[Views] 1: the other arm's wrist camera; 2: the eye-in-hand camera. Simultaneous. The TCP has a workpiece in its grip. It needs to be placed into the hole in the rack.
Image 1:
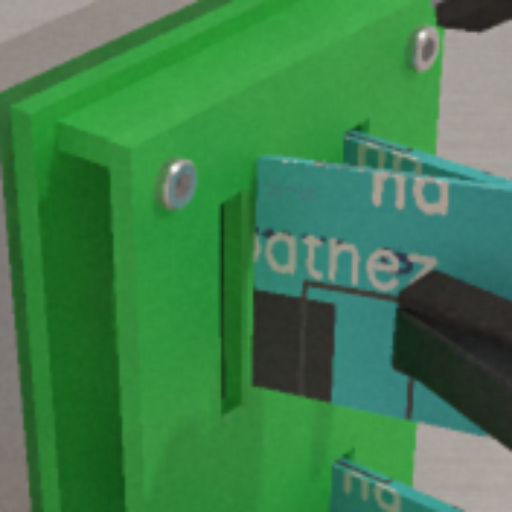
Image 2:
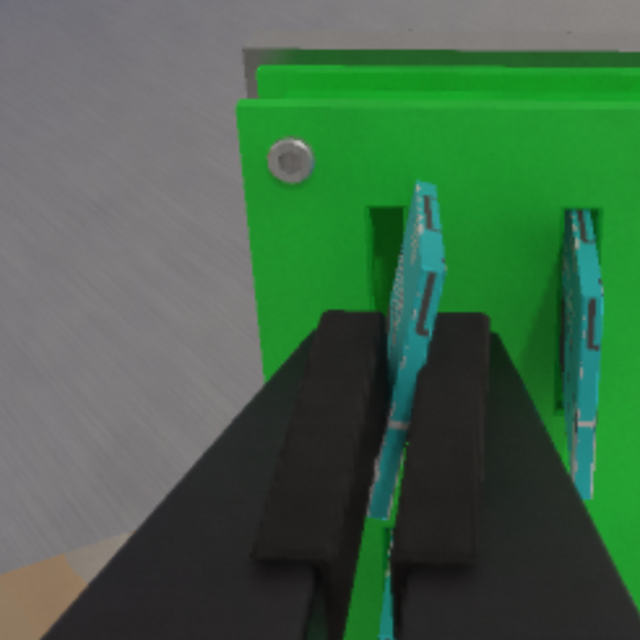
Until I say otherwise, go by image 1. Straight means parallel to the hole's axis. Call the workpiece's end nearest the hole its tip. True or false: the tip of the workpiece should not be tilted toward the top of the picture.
False
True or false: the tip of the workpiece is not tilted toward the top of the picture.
True
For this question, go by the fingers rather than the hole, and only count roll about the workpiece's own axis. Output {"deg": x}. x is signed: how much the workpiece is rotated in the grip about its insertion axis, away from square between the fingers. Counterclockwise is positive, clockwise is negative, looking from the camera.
{"deg": -13}
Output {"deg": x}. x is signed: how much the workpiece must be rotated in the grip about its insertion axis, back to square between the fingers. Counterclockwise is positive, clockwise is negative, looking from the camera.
{"deg": 13}
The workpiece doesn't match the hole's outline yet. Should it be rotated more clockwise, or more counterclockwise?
It should be rotated more counterclockwise.
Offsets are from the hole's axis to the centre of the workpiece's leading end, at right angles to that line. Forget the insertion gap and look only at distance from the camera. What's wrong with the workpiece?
Too close to the camera.
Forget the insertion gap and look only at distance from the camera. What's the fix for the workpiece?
Move it away from the camera.
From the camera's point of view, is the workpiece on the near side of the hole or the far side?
The near side.
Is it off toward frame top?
Yes
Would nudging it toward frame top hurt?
Yes
